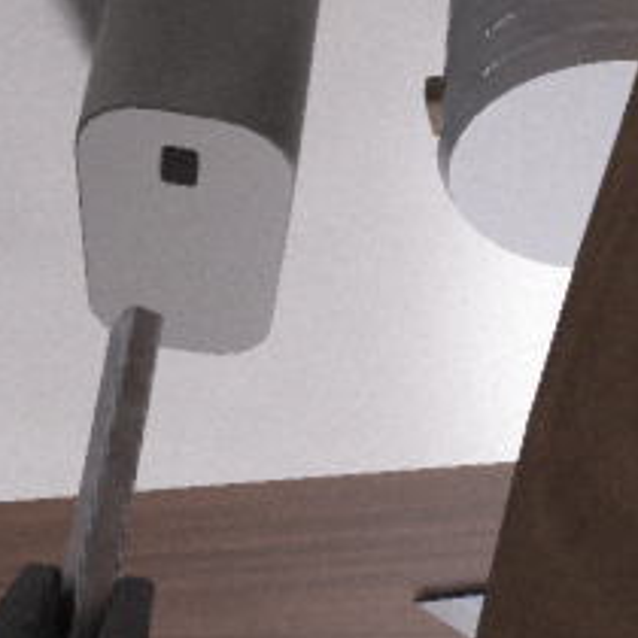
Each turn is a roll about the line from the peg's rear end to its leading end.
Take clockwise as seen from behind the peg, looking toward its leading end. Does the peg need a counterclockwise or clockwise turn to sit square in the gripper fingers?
counterclockwise
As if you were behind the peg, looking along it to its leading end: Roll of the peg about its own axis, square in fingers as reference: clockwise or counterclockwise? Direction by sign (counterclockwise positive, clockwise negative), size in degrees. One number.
-22.6
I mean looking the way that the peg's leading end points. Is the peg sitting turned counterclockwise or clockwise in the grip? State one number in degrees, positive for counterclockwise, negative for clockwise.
-22.6
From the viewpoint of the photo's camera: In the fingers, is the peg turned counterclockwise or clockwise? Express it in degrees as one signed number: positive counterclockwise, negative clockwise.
-22.6
